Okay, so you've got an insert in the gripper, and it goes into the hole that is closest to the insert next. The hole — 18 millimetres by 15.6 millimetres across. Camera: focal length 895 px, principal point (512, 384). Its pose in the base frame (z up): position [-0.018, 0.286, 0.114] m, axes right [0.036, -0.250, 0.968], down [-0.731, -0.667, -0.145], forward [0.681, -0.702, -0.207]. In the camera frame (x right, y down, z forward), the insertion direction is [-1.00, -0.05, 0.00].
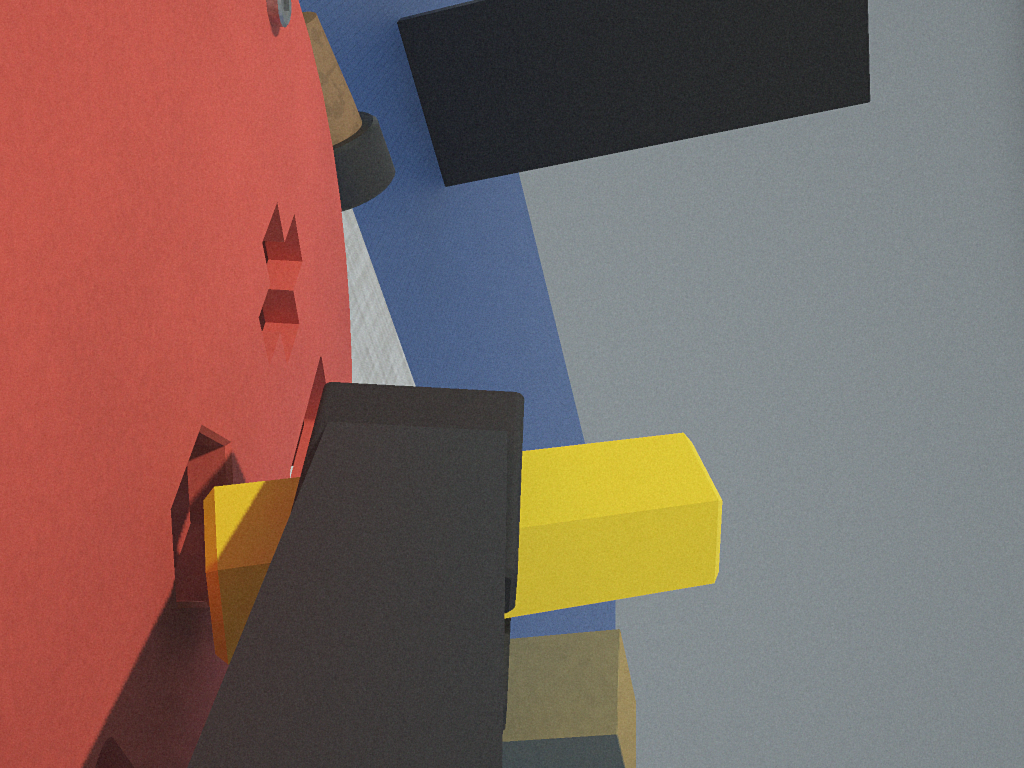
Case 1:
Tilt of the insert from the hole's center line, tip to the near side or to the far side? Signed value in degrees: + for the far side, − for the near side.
-14

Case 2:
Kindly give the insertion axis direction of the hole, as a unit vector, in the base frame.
[0.00, 0.29, -0.96]

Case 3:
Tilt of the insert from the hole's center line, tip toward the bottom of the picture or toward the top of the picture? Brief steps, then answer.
Tip at (212, 578)
30 mm back along its center line: (525, 534)
If it were straight, that would be at (540, 596)
The difference has a component of 61.4 px toward the top of the picture
At about 10.63 px/mm, that's 61.4 / 10.63 = 5.8 mm
Its back end leans asin(5.8 / 30) = 11° that way, so its tip points toward the bottom of the picture
So: Down

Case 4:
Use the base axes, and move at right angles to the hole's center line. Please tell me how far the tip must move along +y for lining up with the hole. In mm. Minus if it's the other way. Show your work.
Move toward the bottom of the picture ≈ -5.5 mm, along [-0.85, -0.50, -0.15]
Move to the far side ≈ 3.6 mm, along [0.52, -0.82, -0.24]
y: -5.5 × -0.5 + 3.6 × -0.82 = -0.2 mm
So: -0.2

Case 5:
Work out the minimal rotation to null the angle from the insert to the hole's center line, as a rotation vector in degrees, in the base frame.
[-6, -16, -5]

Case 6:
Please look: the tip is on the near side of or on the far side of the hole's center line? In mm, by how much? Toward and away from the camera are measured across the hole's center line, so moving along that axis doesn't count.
3.6 mm to the near side

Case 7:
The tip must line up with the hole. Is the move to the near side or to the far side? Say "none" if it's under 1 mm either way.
Far side

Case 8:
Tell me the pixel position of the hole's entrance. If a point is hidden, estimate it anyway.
(206, 518)

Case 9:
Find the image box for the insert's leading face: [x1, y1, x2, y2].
[203, 502, 220, 654]

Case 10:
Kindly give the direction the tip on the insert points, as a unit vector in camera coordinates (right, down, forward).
[-0.96, 0.09, -0.27]

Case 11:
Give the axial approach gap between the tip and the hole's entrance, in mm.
2.4

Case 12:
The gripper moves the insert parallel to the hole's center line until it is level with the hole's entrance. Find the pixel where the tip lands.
(186, 577)
